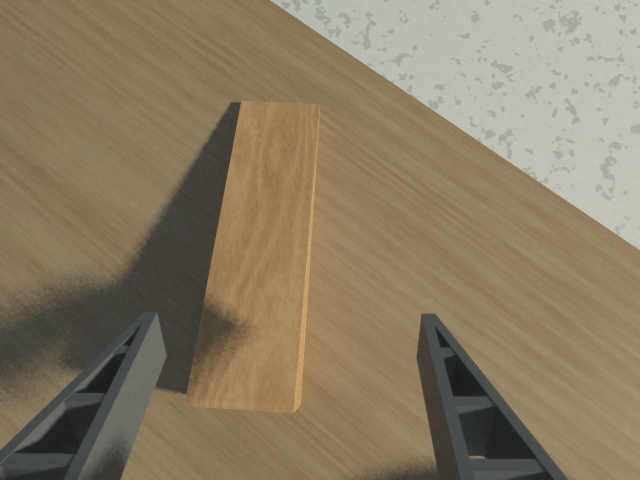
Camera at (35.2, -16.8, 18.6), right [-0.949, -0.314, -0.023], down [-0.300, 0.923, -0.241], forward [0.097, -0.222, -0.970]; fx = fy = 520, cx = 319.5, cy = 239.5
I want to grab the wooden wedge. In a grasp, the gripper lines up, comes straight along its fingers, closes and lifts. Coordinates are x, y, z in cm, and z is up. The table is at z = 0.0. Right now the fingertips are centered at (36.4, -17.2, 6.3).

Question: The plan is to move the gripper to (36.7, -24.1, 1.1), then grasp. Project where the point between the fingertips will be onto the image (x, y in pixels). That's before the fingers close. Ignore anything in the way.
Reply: (356, 157)

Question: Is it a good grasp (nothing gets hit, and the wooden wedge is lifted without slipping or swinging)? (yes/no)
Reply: no

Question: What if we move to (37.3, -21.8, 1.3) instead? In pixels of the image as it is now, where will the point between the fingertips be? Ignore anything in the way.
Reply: (319, 208)

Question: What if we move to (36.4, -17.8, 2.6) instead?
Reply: (305, 324)
